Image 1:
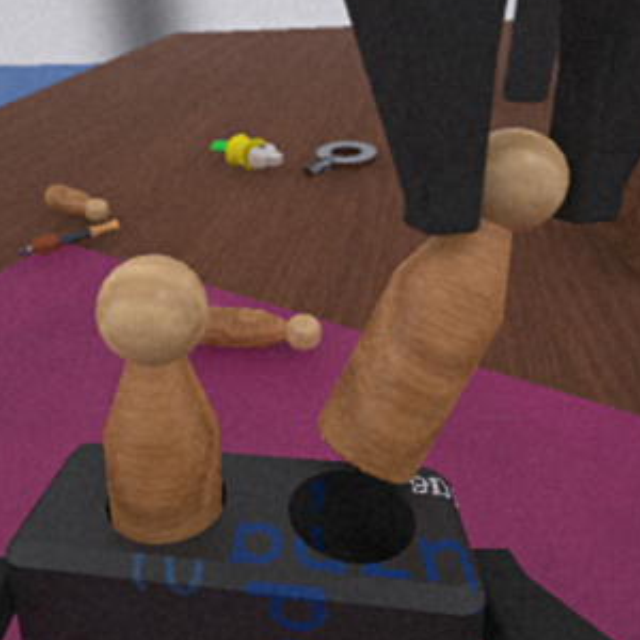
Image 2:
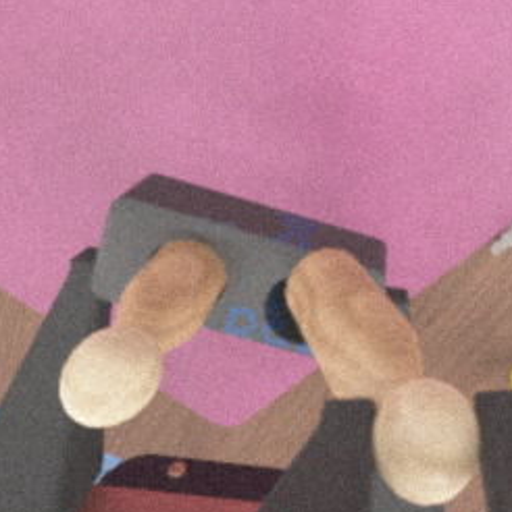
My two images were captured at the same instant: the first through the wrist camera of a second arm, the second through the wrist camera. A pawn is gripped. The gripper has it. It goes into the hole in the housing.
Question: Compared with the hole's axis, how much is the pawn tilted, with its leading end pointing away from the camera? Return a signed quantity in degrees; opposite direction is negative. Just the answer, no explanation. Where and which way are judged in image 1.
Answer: -12

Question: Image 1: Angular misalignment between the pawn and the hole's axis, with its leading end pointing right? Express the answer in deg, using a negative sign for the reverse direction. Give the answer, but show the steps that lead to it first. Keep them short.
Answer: Leading end at (363, 448)
50 mm back along its center line: (515, 168)
If it were straight, that would be at (379, 139)
The difference has a component of 146.8 px right
At about 7.38 px/mm, that's 146.8 / 7.38 = 19.9 mm
Its rear end leans asin(19.9 / 50) = 23° that way, so its leading end points left
Answer: -23

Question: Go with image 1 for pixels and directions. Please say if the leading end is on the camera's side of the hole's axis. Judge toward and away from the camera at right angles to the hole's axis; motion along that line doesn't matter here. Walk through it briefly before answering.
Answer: Image 1: leading end at (363, 448), hole at (350, 512)
Image 2: leading end at (324, 283), hole at (303, 310)
Let g be the gap along the axis, d the offset away from image 1's camera, and s the offset to the right in image 1
s ≈ 1.5 mm
In image 1 it looks 9.8 mm out along the axis: 0.75 g + 0.66 d - 0.01 s = 9.8
In image 2 it looks -6.4 mm out along the axis: 0.57 g - 0.82 d + 0.08 s = -6.4
Solving: g = 3.8 mm, d = 10.6 mm
Answer: No
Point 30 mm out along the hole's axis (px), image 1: (358, 328)
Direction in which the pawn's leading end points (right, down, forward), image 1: [-0.41, 0.89, 0.17]
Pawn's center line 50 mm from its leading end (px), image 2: (433, 448)
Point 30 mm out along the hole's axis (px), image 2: (273, 409)
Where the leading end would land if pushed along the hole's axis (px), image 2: (326, 275)
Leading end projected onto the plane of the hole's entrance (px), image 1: (362, 467)

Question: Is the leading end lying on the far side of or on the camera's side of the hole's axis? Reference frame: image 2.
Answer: Camera's side

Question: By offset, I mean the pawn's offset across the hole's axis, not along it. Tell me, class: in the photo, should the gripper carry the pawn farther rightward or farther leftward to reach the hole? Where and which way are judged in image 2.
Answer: It should carry it farther leftward.
